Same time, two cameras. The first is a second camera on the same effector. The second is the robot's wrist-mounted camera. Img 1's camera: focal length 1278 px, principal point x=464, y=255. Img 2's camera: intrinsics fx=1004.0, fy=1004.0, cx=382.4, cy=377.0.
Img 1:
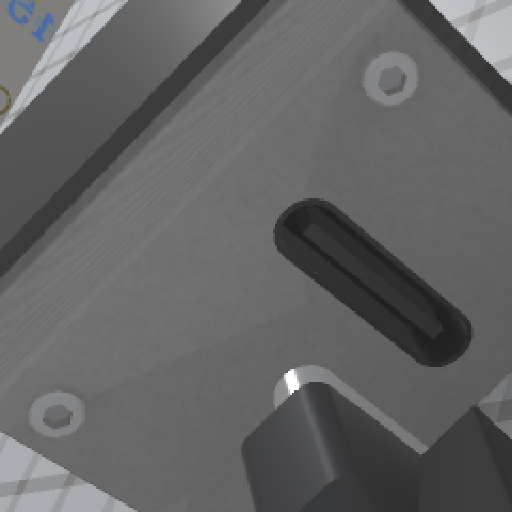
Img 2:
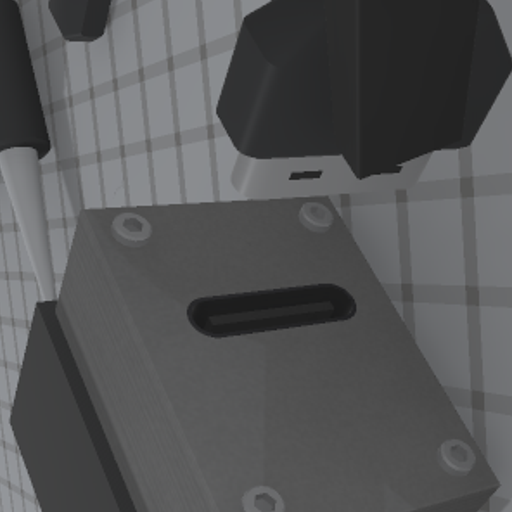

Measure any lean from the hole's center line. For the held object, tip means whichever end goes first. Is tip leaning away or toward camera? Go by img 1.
away
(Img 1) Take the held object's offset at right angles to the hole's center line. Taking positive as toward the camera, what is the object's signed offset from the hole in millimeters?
+3.5 mm
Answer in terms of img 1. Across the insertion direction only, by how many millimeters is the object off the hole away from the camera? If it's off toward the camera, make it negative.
-3.5 mm
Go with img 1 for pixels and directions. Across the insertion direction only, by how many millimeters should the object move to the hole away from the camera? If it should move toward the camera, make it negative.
+3.5 mm
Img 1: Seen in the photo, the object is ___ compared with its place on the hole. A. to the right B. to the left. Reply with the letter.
B
